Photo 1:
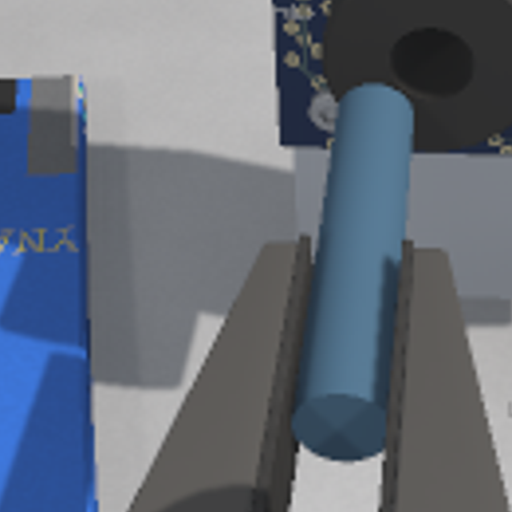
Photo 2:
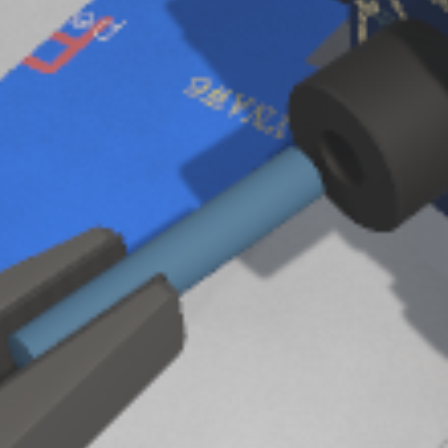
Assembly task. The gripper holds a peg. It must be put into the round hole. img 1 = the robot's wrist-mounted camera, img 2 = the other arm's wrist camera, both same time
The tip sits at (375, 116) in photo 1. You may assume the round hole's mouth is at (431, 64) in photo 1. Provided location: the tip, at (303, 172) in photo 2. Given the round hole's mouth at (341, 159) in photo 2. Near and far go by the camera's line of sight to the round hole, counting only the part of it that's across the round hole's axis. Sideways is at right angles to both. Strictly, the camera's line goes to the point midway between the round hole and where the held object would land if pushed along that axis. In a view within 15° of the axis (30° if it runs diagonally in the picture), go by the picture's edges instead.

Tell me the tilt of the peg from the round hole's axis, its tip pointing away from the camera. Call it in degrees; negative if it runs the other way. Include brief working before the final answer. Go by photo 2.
Tip at (303, 172)
30 mm back along its center line: (78, 328)
If it were straight, that would be at (76, 328)
The difference has a component of 1.8 px toward the camera
At about 2.86 px/mm, that's 1.8 / 2.86 = 0.6 mm
Its rear end leans asin(0.6 / 30) = 1° that way, so its tip points away from the camera
So: 1

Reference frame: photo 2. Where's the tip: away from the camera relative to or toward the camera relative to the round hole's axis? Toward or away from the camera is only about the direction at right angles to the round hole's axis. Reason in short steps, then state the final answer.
Photo 2: tip at (303, 172), round hole at (341, 159)
Photo 1: tip at (375, 116), round hole at (431, 64)
Let g be the gap along the axis, d the offset away from photo 2's camera, and s the offset downward in photo 2
s ≈ -1.1 mm
In photo 2 it looks 4.2 mm out along the axis: 0.9 g + 0.43 d = 4.2
In photo 1 it looks -4.3 mm across the axis (right is positive): -0.56 d + 0.83 s = -4.3
Solving: g = 1.8 mm, d = 6.0 mm
So: away
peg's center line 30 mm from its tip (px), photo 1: (348, 363)
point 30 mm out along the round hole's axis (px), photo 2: (111, 317)
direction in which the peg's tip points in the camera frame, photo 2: [0.74, -0.41, 0.53]
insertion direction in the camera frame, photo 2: [0.75, -0.42, 0.52]
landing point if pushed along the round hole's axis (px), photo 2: (315, 164)
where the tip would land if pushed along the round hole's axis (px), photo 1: (376, 104)

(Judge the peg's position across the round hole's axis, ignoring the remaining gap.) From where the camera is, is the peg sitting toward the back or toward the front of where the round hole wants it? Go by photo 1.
back

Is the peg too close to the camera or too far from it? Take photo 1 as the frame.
Too far
